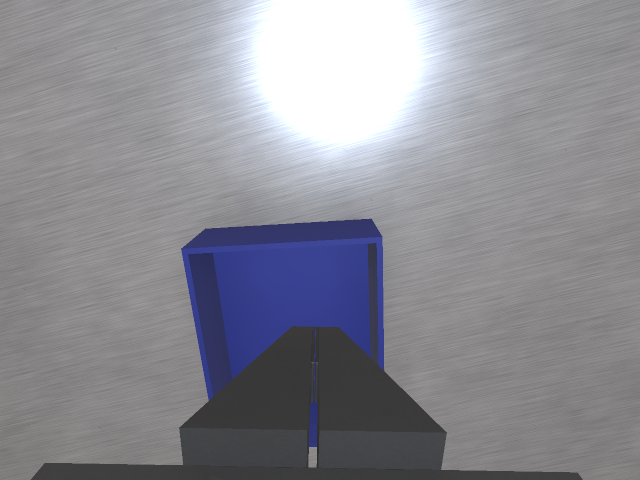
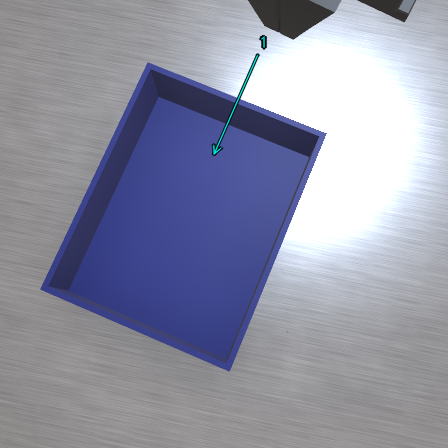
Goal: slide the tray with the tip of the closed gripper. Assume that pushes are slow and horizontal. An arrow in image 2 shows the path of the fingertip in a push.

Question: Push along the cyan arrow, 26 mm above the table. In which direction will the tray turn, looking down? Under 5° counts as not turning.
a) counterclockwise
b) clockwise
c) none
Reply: c
